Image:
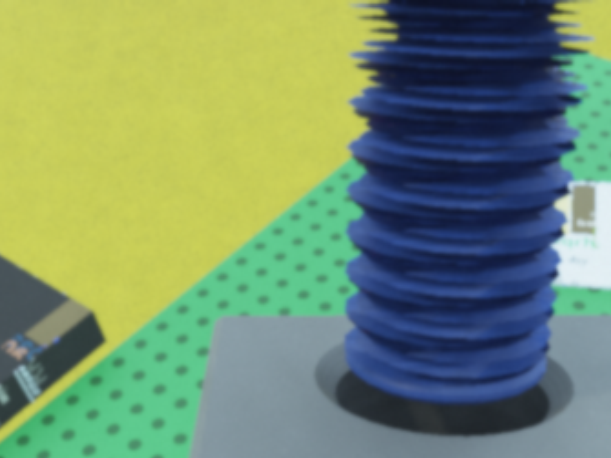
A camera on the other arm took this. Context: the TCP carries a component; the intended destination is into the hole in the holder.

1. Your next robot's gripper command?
It's lined up and straight, so slide it straight in.

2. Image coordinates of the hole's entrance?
(443, 375)

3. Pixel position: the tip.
(444, 363)

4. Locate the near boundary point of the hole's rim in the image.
(439, 424)

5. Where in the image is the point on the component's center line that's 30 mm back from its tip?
(472, 17)

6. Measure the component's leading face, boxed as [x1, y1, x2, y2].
[351, 329, 537, 404]

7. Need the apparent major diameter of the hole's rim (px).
217 px

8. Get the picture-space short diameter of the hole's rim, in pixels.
89 px

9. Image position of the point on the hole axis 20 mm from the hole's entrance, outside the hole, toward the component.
(460, 163)

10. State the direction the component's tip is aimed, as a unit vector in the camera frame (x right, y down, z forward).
[-0.03, 0.88, 0.48]

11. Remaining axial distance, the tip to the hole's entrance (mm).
1.3 mm

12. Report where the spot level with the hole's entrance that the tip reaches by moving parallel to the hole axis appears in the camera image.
(443, 375)

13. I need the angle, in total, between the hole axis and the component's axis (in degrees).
0°
